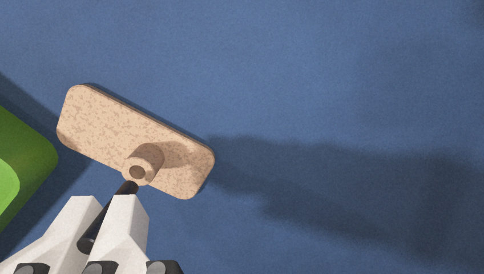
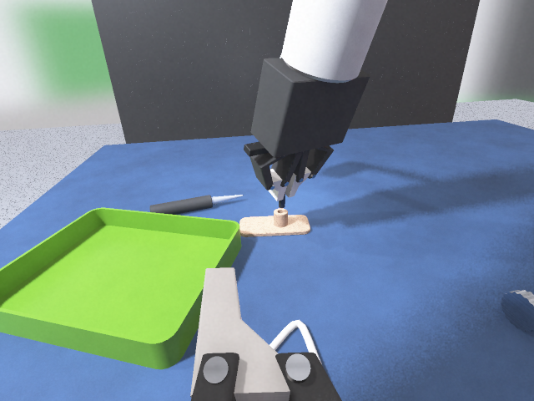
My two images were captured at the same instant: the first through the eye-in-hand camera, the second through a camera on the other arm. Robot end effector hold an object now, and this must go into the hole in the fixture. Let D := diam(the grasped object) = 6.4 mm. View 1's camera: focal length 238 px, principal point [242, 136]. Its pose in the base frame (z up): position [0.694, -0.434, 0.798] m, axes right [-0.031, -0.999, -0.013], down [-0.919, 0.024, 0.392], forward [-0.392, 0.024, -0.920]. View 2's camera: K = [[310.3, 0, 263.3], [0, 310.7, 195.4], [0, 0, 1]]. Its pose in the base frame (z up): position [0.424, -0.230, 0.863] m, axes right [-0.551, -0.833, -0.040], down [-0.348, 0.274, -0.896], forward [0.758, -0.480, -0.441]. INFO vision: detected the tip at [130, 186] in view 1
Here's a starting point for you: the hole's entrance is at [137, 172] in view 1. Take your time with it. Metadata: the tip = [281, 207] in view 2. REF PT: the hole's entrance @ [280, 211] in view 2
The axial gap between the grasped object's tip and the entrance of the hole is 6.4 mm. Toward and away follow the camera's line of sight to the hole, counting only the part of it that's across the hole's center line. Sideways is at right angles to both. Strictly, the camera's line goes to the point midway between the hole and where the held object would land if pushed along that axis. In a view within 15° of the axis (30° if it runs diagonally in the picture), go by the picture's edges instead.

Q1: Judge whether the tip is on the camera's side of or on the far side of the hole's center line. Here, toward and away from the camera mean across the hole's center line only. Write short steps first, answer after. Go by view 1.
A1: View 1: tip at [130, 186], hole at [137, 172]
View 2: tip at [281, 207], hole at [280, 211]
Let g be the gap along the axis, d the offset away from view 1's camera, and s the offset to the right in view 1
s ≈ 1.4 mm
In view 1 it looks 5.8 mm out along the axis: 0.63 g + 0.78 d - 0.01 s = 5.8
In view 2 it looks 4.4 mm out along the axis: 0.87 g - 0.48 d - 0.05 s = 4.4
Solving: g = 6.4 mm, d = 2.3 mm
=> far side
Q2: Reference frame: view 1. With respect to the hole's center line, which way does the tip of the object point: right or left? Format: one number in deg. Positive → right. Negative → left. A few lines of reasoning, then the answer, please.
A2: Tip at [130, 186]
20 mm back along its center line: [105, 222]
If it were straight, that would be at [103, 222]
The difference has a component of 1.1 px right
At about 3.24 px/mm, that's 1.1 / 3.24 = 0.3 mm
Its rear end leans asin(0.3 / 20) = 1° that way, so its tip points left
=> -1
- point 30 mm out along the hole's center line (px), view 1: [96, 224]
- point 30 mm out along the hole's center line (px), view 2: [280, 183]
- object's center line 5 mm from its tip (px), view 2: [281, 202]
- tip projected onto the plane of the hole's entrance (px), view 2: [281, 212]
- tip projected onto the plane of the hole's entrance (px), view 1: [137, 177]
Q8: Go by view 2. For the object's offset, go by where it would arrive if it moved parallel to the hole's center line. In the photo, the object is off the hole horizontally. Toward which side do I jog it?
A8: The left side
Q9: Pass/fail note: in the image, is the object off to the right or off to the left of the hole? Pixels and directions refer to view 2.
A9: Off to the right
